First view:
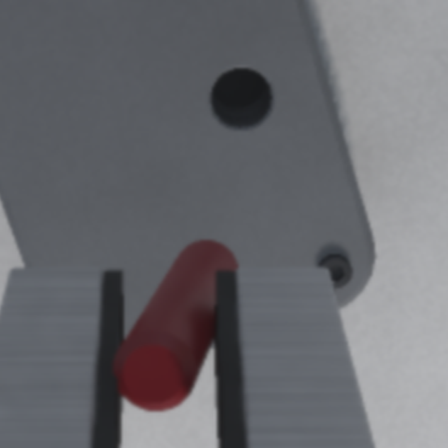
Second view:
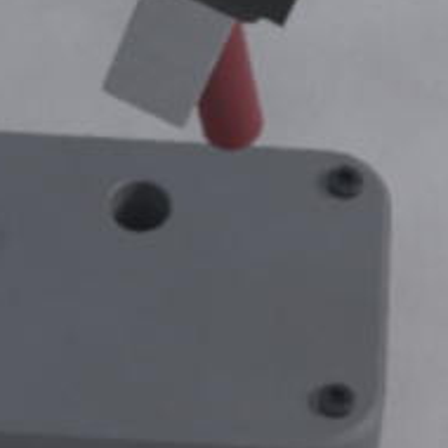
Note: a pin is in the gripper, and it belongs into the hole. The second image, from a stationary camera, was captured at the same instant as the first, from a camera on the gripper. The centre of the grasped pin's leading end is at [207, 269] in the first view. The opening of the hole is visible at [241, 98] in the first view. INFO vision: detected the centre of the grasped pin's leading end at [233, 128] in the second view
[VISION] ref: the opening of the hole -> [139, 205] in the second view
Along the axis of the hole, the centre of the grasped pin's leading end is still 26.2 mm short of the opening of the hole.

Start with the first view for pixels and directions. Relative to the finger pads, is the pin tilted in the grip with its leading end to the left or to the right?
right

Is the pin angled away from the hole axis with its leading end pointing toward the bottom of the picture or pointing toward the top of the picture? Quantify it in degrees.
6.6° down

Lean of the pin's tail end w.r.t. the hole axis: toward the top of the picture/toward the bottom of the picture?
up

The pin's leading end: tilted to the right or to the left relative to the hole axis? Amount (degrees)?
7.0° right

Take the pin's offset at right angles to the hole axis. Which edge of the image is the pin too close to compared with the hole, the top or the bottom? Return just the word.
bottom
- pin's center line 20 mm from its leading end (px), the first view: [185, 312]
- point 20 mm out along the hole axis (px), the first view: [249, 139]
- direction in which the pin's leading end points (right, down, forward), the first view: [0.12, -0.23, 0.97]
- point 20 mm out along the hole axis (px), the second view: [141, 99]
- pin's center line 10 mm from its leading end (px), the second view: [221, 77]
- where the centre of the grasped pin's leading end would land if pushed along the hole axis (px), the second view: [226, 267]
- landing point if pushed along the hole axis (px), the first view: [202, 200]
